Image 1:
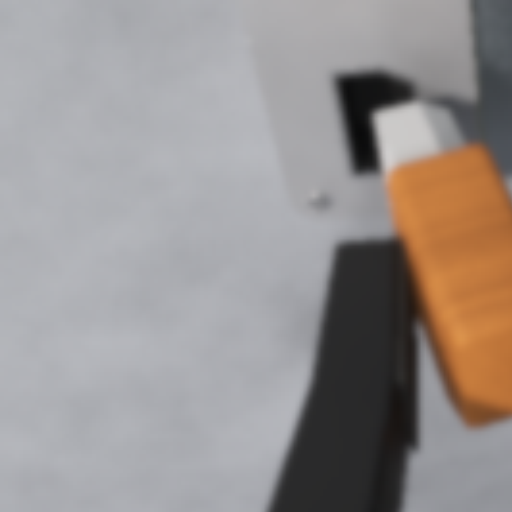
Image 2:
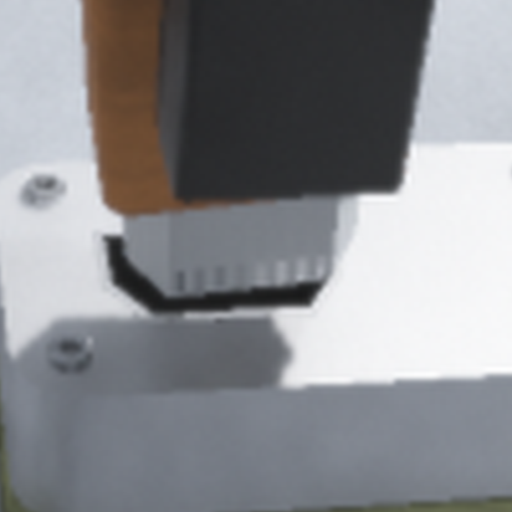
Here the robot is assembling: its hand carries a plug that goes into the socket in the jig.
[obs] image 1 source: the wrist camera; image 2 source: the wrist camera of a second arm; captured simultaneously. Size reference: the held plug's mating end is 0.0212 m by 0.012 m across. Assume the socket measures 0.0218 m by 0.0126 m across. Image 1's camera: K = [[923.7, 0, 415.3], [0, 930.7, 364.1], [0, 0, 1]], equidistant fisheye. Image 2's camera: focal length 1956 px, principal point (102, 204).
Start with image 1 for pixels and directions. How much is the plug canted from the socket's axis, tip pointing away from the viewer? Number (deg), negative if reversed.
-3

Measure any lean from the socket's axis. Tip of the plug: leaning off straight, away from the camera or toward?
Toward

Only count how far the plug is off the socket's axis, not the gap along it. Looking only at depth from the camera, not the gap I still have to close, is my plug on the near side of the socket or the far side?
It's on the near side.

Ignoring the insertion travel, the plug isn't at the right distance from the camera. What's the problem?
It's too close to the camera.

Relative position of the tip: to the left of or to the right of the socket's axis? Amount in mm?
Right, 6.3 mm

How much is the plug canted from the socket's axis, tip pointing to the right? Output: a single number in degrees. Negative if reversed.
-16

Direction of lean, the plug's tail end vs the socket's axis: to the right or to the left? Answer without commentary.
Right

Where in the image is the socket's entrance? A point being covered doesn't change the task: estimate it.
(380, 123)

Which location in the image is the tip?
(416, 151)

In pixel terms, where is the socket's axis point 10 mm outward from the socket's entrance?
(378, 159)

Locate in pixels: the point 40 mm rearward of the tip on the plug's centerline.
(494, 337)

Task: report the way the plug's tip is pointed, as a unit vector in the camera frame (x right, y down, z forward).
[-0.27, -0.79, 0.55]

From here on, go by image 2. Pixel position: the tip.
(239, 237)

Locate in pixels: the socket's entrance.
(221, 270)

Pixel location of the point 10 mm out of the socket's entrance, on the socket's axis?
(227, 187)

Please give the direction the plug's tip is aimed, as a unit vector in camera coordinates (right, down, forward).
[0.03, 0.62, 0.79]

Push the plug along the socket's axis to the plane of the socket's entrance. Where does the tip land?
(233, 311)

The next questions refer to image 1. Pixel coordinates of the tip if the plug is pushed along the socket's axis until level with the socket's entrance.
(416, 119)

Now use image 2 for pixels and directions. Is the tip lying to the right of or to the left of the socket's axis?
Right

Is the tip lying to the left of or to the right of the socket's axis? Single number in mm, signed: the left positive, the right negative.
-1.5
